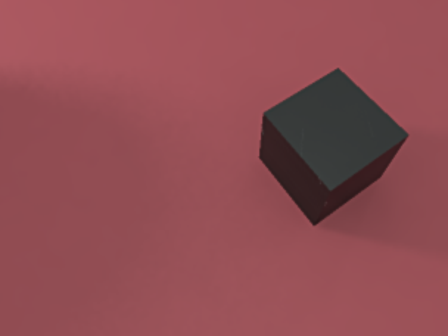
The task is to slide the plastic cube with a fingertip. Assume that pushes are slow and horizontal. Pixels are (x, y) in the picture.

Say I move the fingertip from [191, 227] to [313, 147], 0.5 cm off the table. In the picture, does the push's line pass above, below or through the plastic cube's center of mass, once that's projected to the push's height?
Above it

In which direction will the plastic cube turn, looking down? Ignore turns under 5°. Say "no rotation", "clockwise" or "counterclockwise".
clockwise
